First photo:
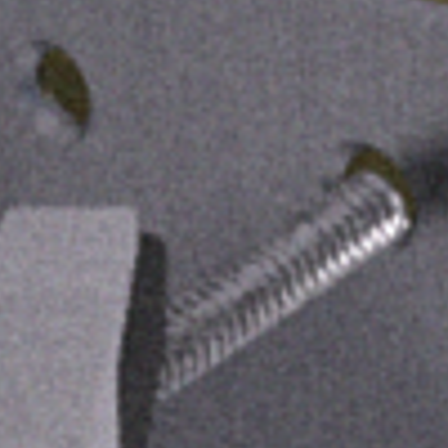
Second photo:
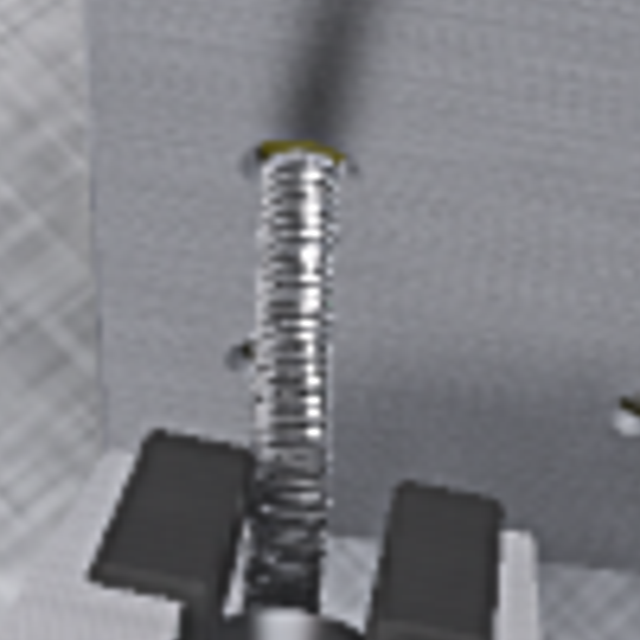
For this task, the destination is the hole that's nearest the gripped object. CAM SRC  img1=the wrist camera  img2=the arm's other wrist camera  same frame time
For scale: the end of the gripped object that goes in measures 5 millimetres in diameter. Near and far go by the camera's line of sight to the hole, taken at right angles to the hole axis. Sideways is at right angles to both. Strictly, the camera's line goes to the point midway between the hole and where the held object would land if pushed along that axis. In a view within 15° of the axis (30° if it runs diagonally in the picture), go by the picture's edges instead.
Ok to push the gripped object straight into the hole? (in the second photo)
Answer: Not yet. Swing the gripped object's tail end 5 degrees left, pivoting on its tip. Move the gripped object 0.0012 m away from the camera. Then slide it straight in.
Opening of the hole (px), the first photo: (367, 198)
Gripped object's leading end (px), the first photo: (378, 206)
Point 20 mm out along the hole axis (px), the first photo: (142, 324)
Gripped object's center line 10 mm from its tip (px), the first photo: (270, 278)
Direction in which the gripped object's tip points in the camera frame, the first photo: [0.66, -0.43, 0.62]
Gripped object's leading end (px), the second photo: (301, 168)
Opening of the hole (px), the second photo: (300, 172)
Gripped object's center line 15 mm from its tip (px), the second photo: (292, 384)
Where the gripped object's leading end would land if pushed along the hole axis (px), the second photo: (302, 163)
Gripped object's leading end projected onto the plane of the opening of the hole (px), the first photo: (382, 204)
